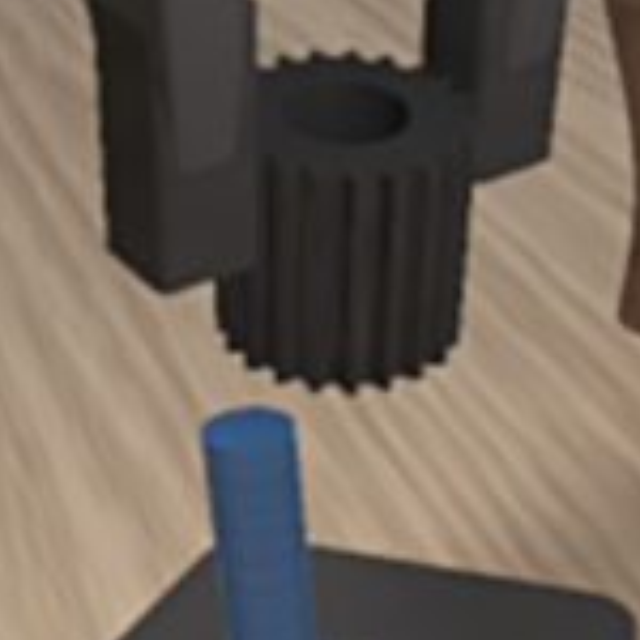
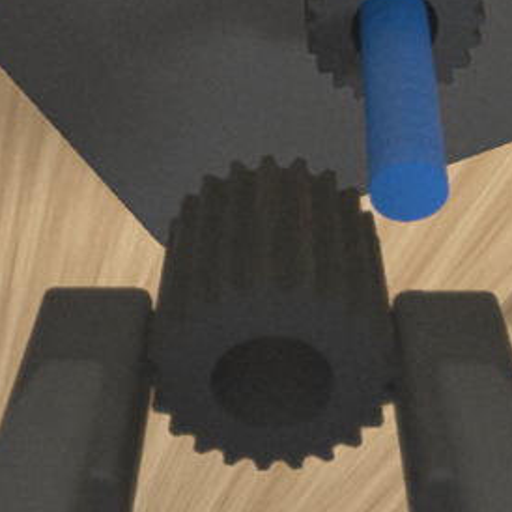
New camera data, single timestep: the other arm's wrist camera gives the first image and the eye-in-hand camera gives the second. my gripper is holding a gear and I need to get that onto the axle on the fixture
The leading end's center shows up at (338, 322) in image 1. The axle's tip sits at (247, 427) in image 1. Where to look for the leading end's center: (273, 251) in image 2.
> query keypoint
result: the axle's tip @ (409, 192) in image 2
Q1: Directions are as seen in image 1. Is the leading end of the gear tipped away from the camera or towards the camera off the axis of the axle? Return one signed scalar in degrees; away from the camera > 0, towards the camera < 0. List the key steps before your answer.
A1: If it were straight, the gear would be seen about 67° from end-on
It's seen about 56° from end-on
Its tail end leans 67 - 56 = 11° towards the camera, so its leading end points away from the camera
Answer: 11
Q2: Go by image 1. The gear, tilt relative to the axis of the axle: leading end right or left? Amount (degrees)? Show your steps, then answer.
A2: Leading end at (338, 322)
20 mm back along its center line: (345, 144)
If it were straight, that would be at (321, 127)
The difference has a component of 20.2 px right
At about 10.62 px/mm, that's 20.2 / 10.62 = 1.9 mm
Its tail end leans asin(1.9 / 20) = 5° that way, so its leading end points left
Answer: 5 degrees left
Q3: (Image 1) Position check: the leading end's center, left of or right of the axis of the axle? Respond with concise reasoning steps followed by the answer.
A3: Leading end at (338, 322), axle at (247, 427)
Gap along the axis ≈ 4.2 mm
Pushed straight on, it lands at (342, 360)
Its miss has a component of 100.7 px right
Scale that way ≈ 10.2 px/mm
Offset = 100.7 / 10.2 = 9.9 mm
Answer: right
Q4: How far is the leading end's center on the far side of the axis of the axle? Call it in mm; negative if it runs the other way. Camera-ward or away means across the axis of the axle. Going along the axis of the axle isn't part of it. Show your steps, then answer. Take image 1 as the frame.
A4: Image 1: leading end at (338, 322), axle at (247, 427)
Image 2: leading end at (273, 251), axle at (409, 192)
Let g be the gap along the axis, d the offset away from image 1's camera, and s the offset to the right in image 1
s ≈ 9.9 mm
In image 1 it looks 9.5 mm out along the axis: 0.9 g + 0.44 d - 0.01 s = 9.5
In image 2 it looks -16.2 mm across the axis (right is positive): -0.69 d - 0.73 s = -16.2
Solving: g = 4.3 mm, d = 13.0 mm
Answer: 13.0
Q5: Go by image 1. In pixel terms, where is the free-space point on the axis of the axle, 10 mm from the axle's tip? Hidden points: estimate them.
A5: (236, 330)
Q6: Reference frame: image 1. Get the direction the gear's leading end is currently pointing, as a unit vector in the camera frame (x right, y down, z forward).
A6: [-0.08, 0.74, 0.67]
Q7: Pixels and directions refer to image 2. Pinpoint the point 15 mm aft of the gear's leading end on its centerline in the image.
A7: (273, 330)
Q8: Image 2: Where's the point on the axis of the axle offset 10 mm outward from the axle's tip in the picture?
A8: (414, 255)
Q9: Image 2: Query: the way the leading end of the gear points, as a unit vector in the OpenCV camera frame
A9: [-0.03, -0.65, 0.76]
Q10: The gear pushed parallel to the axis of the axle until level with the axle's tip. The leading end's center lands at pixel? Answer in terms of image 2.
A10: (275, 225)
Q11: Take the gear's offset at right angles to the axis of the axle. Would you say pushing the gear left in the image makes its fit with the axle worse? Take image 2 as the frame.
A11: Yes
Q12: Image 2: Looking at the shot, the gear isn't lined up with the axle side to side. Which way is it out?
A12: Left
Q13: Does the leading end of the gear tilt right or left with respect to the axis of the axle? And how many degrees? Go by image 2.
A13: 2 degrees left
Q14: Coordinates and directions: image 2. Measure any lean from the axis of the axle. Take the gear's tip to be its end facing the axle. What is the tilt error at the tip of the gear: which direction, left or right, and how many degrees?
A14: Left, 2°
